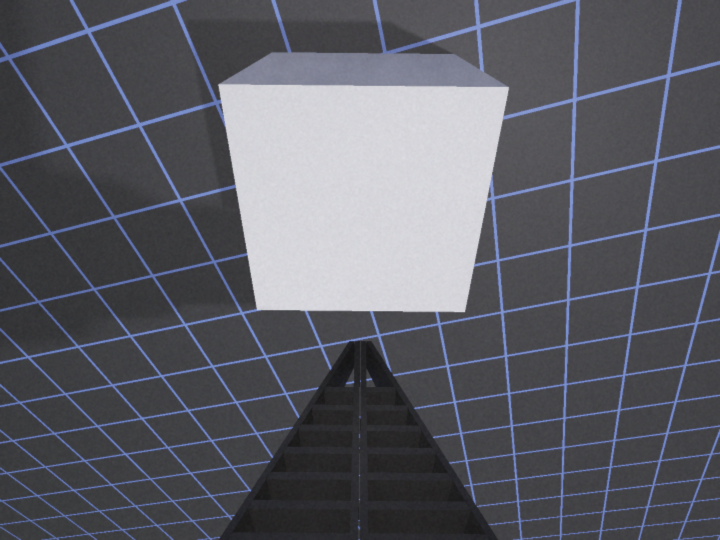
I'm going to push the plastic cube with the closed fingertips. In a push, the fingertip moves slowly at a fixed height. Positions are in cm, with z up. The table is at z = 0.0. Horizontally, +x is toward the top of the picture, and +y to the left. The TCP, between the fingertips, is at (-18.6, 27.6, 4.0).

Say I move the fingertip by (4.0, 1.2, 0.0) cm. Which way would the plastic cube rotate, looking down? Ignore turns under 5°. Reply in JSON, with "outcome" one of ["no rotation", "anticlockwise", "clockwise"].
{"outcome": "clockwise"}

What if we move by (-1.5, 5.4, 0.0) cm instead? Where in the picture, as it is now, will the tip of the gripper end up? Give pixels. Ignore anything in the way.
(191, 387)

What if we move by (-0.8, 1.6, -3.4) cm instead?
(317, 304)

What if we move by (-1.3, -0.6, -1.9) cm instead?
(377, 340)

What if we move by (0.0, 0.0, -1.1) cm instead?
(360, 329)

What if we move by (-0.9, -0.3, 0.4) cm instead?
(370, 385)

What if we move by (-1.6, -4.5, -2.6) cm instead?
(481, 335)

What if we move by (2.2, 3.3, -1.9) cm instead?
(253, 256)
